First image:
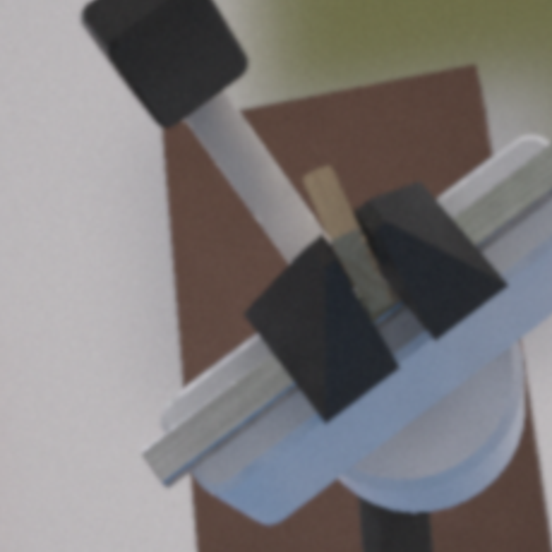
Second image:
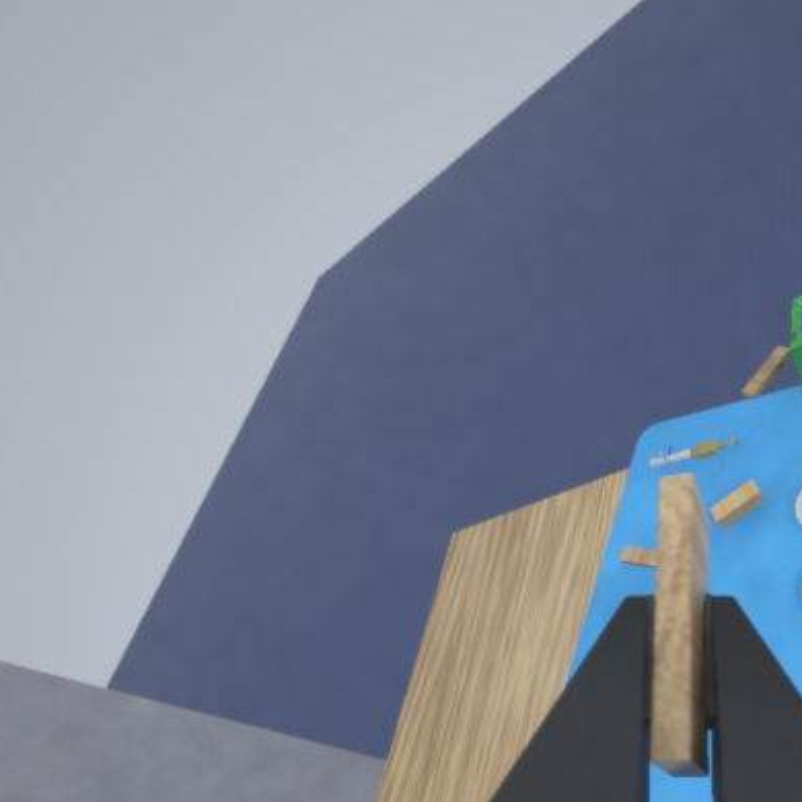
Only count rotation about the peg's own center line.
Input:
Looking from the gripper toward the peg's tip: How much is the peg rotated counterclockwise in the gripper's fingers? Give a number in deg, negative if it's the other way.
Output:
14

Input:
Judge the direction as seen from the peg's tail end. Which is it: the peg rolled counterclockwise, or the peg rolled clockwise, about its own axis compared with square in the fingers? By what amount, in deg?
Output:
Counterclockwise, 14°
